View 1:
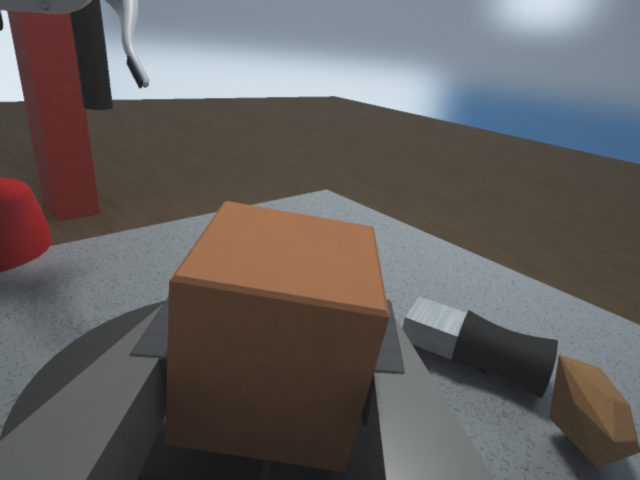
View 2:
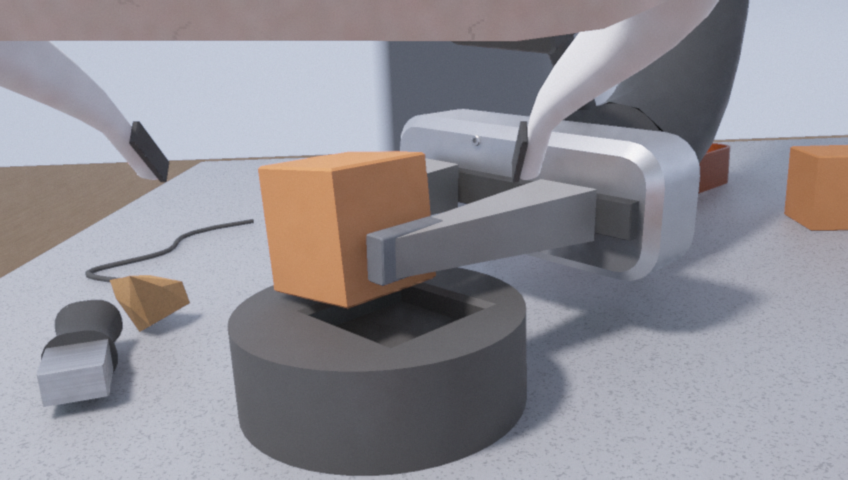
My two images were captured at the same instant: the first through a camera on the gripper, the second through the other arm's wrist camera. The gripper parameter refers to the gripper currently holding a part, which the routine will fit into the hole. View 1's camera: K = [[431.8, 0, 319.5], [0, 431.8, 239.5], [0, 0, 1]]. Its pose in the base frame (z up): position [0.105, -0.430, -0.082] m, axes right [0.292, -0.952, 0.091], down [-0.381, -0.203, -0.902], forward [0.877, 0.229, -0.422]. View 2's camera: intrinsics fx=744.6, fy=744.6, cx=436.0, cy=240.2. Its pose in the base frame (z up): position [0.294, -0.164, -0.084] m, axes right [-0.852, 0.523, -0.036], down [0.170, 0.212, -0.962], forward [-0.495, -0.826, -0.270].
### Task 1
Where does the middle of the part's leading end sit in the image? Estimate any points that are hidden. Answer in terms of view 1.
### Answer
[268, 393]
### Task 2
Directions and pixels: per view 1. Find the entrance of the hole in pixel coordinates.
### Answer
[193, 398]
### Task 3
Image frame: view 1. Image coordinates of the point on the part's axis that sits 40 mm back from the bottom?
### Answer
[288, 267]
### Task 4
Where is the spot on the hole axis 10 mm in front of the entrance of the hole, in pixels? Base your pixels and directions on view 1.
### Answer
[192, 370]
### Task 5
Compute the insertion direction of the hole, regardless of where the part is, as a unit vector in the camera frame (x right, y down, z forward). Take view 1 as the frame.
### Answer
[-0.09, 0.90, 0.42]
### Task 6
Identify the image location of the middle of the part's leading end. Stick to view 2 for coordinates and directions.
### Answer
[355, 285]
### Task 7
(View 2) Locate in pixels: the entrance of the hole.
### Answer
[396, 307]
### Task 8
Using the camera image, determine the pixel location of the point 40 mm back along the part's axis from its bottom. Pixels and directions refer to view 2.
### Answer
[343, 175]
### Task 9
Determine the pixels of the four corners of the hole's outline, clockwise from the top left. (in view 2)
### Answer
[304, 310], [400, 278], [488, 304], [391, 344]
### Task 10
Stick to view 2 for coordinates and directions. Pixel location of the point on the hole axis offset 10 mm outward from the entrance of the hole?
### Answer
[394, 279]
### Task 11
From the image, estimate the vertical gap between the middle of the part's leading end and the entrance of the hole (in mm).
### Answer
3.8 mm
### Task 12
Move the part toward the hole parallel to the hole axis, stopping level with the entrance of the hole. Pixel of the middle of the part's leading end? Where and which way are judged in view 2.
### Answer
[356, 295]
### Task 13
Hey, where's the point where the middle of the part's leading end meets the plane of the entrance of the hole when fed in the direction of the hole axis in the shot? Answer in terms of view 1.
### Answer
[268, 404]
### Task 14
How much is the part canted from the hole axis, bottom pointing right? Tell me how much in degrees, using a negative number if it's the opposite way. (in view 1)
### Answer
-4
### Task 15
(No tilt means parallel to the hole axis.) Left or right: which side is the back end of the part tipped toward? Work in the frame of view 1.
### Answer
Right
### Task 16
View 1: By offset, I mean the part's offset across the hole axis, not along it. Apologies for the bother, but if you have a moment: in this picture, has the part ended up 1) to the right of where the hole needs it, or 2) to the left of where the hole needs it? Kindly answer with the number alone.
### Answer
1
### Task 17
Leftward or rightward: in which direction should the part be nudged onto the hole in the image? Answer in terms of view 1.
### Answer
Leftward
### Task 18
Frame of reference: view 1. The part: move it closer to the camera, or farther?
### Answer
Farther
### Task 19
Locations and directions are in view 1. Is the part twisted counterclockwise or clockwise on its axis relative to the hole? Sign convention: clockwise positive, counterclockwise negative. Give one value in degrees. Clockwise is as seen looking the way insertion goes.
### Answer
-1
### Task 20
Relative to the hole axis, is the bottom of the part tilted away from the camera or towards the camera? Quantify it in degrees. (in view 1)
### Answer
away, 1°
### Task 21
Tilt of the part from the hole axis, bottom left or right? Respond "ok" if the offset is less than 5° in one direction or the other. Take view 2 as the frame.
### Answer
ok
